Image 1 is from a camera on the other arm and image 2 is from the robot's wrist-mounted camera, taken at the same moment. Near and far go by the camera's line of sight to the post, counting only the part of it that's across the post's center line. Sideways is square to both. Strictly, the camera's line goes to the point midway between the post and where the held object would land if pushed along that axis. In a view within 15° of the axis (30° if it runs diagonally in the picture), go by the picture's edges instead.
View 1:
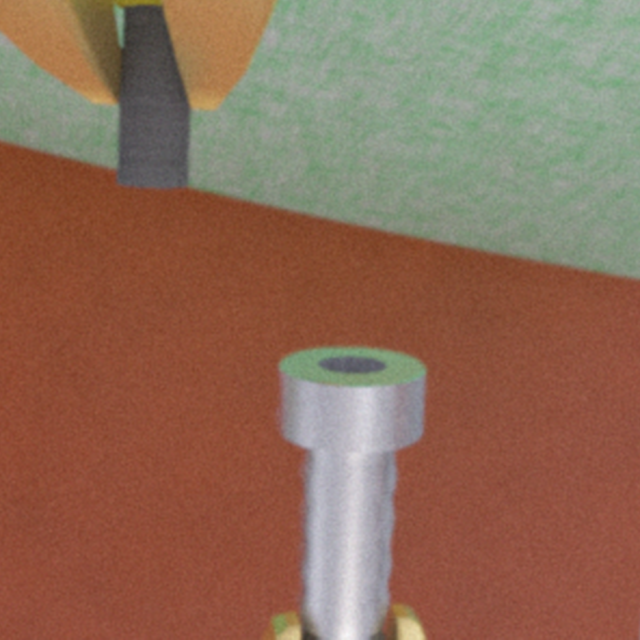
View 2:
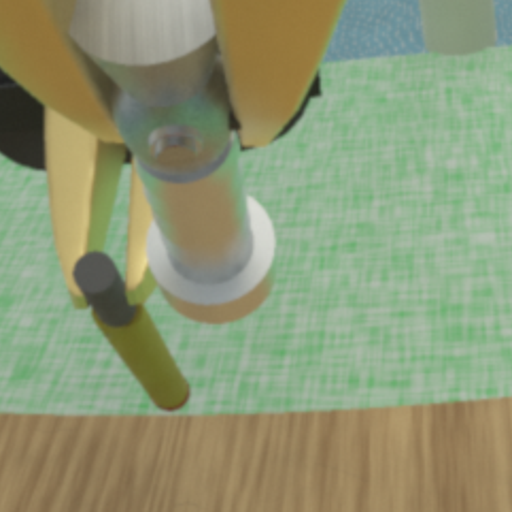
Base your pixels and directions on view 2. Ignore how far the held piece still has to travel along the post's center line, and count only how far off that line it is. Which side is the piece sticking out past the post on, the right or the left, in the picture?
right
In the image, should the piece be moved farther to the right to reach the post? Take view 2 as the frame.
No
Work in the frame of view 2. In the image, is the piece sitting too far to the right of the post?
Yes
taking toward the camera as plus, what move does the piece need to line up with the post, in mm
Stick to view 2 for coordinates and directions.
-18.9 mm
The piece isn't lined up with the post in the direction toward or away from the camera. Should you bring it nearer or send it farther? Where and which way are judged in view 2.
Farther
